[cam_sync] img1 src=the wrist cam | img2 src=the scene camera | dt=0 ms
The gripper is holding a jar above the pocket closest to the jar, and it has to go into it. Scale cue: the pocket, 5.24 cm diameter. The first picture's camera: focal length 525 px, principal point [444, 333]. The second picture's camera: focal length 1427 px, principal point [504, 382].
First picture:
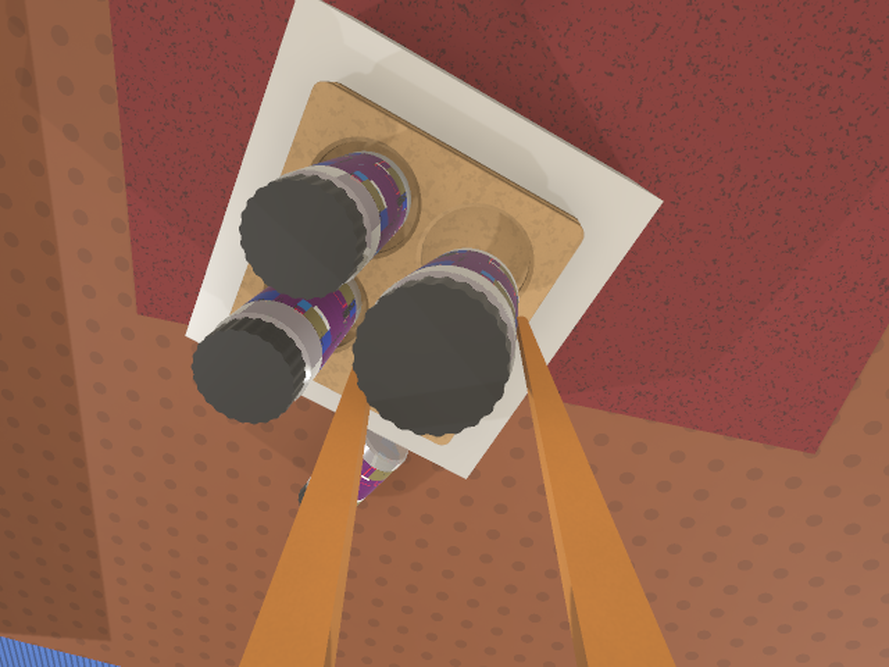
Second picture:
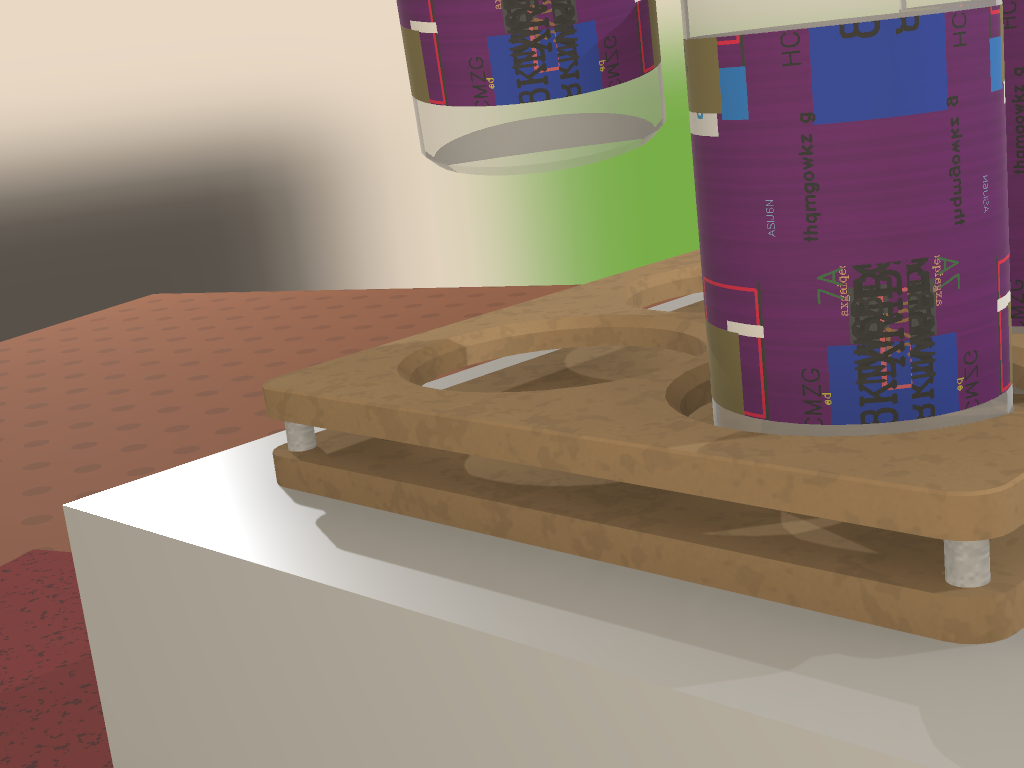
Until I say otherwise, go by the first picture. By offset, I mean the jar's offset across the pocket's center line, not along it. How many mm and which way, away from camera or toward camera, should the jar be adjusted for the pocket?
5 mm toward the camera.
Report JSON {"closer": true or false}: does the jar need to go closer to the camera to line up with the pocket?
{"closer": true}
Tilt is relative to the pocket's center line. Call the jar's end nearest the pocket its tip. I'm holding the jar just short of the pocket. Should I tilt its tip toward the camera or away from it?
Toward the camera.
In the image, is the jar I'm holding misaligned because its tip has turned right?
Yes
